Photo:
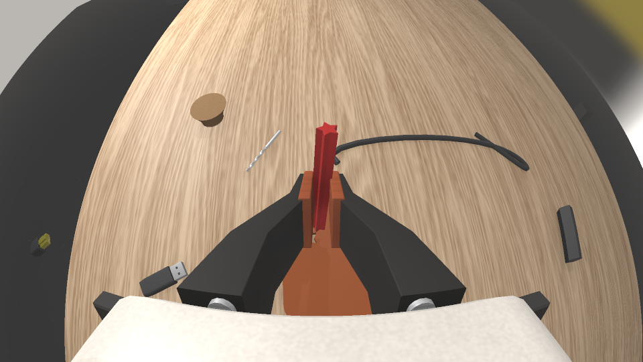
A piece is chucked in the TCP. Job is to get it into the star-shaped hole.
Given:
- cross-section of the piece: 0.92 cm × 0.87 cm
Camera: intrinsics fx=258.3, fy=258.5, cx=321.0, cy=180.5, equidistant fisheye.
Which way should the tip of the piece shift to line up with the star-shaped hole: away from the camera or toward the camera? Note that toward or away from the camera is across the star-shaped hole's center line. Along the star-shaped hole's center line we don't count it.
Toward

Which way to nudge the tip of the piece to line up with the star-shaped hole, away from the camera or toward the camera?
Toward

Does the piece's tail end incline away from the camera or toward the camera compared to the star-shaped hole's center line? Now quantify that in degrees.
Away, 12.8 deg

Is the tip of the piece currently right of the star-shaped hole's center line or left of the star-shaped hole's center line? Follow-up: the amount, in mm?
Right, 5 mm

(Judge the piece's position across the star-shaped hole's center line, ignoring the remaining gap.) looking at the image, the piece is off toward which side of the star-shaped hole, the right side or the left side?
the right side

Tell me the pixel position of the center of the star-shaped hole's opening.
(309, 238)

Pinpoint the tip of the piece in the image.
(318, 226)

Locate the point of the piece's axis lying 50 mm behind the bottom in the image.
(324, 169)

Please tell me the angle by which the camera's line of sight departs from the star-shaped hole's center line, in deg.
15.7 deg

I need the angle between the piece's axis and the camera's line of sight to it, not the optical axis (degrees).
31.4 deg

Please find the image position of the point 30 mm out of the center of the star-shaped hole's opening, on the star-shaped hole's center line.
(310, 223)

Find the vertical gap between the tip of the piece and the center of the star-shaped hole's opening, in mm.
14 mm

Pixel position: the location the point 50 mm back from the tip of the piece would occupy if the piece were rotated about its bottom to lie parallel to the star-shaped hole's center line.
(324, 189)

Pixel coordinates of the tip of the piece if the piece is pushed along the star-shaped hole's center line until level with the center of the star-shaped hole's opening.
(317, 232)

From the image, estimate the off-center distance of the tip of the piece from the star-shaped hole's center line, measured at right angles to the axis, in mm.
7 mm
